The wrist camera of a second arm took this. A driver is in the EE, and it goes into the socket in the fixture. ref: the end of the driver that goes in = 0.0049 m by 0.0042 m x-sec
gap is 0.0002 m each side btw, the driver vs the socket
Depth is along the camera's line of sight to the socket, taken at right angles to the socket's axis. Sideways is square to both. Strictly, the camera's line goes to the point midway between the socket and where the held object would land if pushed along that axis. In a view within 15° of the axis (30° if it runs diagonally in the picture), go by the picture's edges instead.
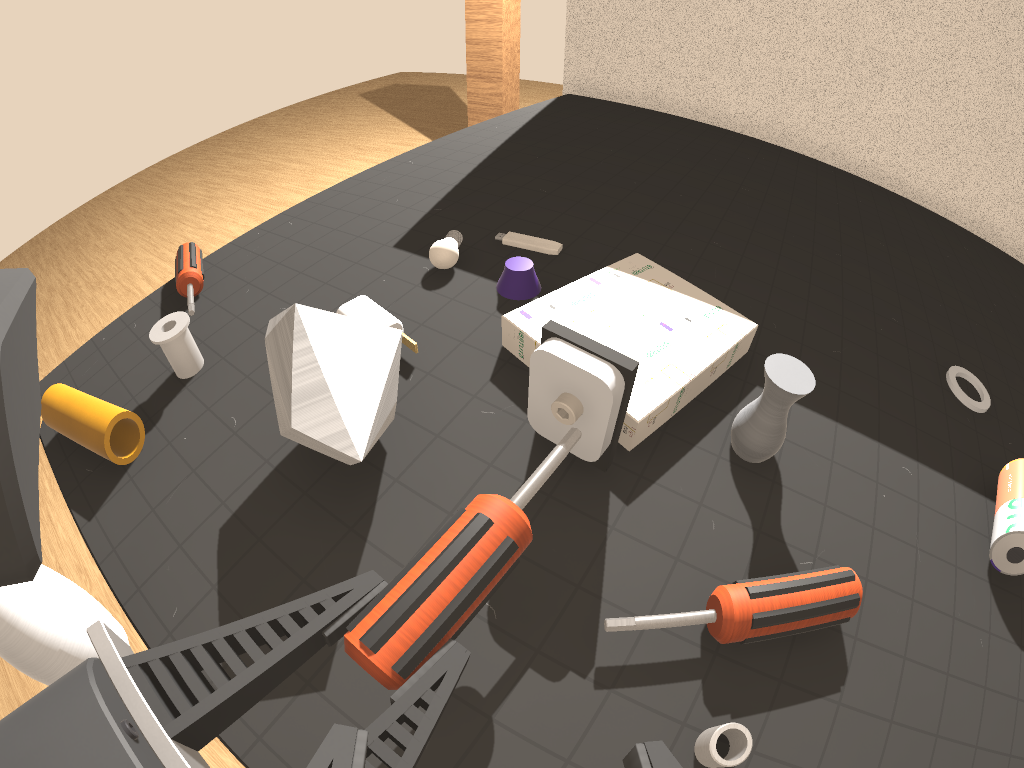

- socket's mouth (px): (562,414)
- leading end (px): (576,432)
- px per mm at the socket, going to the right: 2.7
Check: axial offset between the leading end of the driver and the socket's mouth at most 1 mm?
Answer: no
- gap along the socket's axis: 5.3 mm
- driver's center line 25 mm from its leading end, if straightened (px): (534,480)
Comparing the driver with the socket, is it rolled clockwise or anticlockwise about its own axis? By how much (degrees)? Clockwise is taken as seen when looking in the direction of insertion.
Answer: Unclear from this view: somewhere between 14 degrees clockwise and 16 degrees anticlockwise. I'd look again from closer, or from another side.
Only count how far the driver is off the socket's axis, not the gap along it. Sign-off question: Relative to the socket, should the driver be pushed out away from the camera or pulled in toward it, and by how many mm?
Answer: Out away from the camera, 5.1 mm
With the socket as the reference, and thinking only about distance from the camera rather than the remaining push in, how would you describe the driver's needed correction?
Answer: Further from the camera
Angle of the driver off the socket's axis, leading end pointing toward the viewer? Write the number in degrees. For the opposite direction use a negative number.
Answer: -1
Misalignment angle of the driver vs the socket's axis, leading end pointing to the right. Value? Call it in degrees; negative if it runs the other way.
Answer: -1
